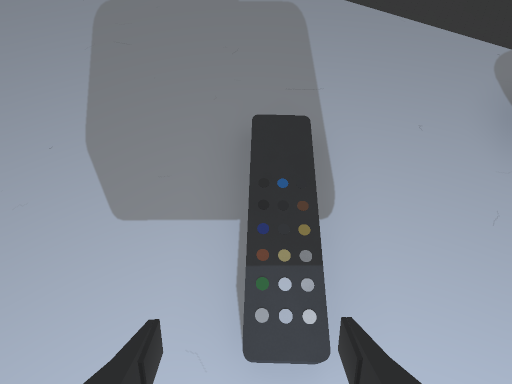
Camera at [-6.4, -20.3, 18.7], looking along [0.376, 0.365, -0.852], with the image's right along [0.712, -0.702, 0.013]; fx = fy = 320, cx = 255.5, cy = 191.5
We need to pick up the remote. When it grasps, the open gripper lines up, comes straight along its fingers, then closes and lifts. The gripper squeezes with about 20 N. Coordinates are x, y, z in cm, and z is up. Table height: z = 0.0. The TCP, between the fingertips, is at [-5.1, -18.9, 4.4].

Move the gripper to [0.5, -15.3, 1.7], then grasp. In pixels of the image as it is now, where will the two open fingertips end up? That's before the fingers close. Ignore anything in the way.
[213, 222] and [337, 222]

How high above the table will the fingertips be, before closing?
1.7 cm

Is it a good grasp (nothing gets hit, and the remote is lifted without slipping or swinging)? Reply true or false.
true
